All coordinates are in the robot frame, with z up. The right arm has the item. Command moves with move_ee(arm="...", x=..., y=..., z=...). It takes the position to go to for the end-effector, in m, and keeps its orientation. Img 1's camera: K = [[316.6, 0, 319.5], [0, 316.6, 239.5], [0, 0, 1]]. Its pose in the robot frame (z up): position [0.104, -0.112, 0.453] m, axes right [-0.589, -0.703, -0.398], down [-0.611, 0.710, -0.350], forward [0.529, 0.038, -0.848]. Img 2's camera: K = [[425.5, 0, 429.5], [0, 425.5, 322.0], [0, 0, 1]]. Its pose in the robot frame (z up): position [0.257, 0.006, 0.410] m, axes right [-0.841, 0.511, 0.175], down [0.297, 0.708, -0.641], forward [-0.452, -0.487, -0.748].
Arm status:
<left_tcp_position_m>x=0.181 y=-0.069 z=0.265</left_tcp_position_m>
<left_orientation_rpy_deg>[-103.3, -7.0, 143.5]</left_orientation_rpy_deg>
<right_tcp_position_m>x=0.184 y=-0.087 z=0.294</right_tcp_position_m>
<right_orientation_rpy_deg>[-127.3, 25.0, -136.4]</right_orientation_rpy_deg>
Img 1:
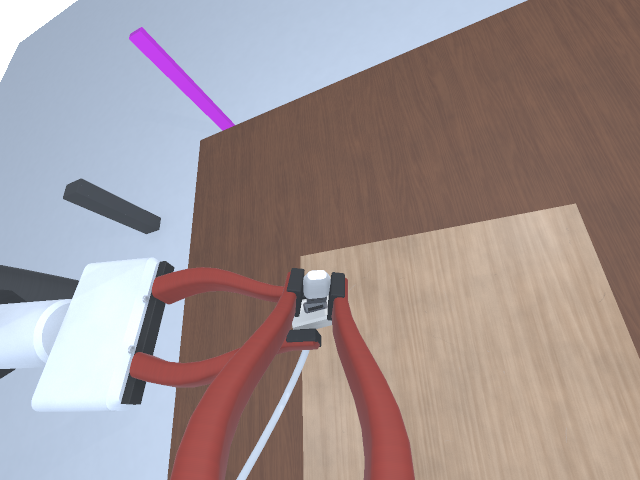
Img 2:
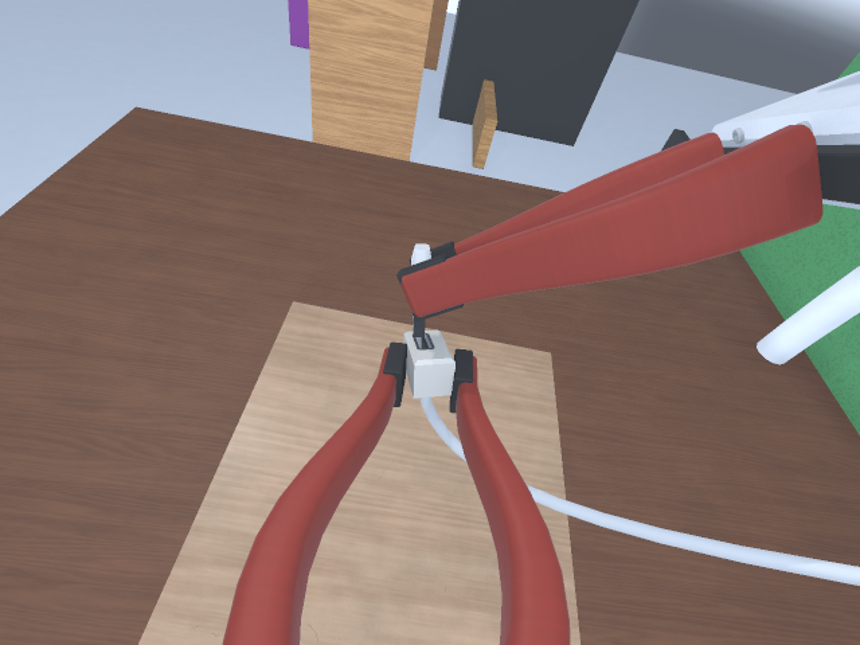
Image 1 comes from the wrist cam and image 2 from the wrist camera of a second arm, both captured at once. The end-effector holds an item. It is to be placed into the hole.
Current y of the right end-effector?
-0.087 m
